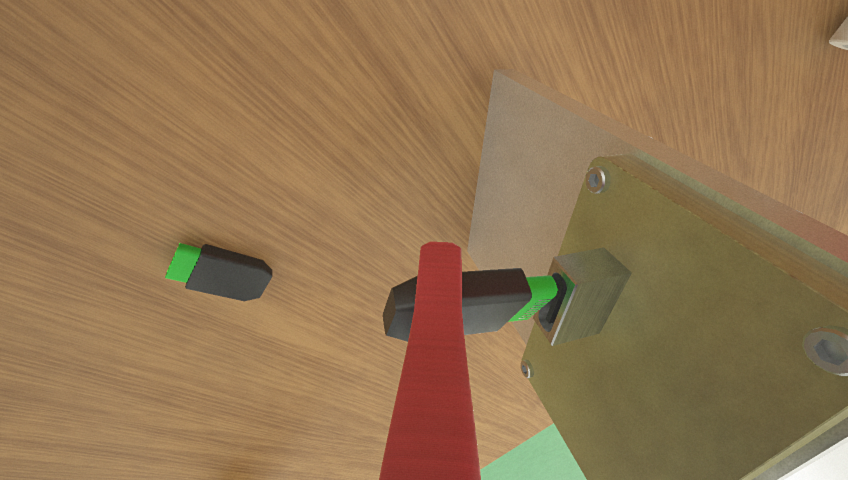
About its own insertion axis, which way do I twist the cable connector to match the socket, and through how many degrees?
Counterclockwise, through 19 degrees.

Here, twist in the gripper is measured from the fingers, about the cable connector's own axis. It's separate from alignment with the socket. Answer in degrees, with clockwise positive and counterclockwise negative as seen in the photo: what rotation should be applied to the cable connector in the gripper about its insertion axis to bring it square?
-12°

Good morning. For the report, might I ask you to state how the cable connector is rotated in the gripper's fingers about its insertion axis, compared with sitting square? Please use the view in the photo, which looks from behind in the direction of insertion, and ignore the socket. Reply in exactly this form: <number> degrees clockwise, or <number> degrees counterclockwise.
12 degrees clockwise

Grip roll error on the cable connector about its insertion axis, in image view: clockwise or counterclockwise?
clockwise

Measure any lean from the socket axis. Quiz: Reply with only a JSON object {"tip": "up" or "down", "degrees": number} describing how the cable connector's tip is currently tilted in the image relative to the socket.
{"tip": "down", "degrees": 6}

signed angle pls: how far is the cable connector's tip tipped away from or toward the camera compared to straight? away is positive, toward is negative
+4°

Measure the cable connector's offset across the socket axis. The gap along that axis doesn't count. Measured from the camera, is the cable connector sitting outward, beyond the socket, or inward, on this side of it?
Outward

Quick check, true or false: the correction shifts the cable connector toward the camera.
True

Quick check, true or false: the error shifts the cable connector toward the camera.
False

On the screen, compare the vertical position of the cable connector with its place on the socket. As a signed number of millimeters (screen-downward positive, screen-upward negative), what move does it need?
+2.0 mm
